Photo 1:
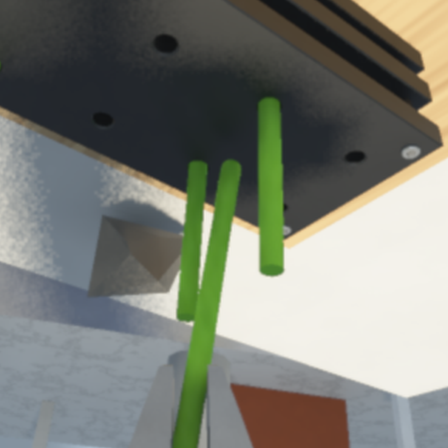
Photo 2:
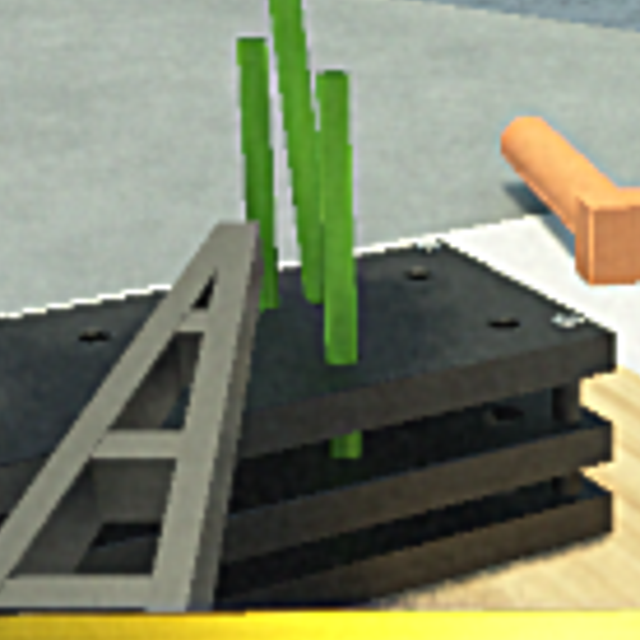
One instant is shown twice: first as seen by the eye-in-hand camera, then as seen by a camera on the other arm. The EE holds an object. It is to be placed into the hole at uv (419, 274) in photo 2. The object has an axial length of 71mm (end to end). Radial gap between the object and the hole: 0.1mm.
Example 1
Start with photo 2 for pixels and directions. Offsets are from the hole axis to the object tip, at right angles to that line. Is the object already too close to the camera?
Yes
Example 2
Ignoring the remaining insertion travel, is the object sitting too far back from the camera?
No.
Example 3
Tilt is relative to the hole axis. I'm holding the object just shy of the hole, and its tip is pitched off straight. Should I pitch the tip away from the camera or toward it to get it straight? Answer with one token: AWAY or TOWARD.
TOWARD
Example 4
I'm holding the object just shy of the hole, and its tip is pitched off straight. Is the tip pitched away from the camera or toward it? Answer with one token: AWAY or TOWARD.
AWAY
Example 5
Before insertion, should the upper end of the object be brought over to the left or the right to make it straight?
right
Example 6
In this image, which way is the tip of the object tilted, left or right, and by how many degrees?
Right, 4 degrees
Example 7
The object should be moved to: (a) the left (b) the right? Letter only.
b
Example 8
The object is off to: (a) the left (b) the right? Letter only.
a
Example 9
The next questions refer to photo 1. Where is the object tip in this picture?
(232, 162)
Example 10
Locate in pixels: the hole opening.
(355, 158)
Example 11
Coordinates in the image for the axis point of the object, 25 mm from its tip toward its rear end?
(218, 246)
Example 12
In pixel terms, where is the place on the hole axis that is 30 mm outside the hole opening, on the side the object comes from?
(368, 261)
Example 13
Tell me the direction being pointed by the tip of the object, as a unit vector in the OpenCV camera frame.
[0.17, -0.80, 0.58]
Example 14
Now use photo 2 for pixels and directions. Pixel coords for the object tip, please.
(320, 303)
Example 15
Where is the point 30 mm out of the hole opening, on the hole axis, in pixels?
(415, 99)
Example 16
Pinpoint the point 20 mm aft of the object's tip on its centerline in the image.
(306, 181)
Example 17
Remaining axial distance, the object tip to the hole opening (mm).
4.5 mm
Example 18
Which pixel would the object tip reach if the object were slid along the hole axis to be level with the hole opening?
(321, 330)
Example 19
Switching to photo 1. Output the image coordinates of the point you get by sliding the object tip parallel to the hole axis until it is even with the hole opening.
(232, 148)
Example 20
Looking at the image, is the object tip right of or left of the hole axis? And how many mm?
30.1 mm left
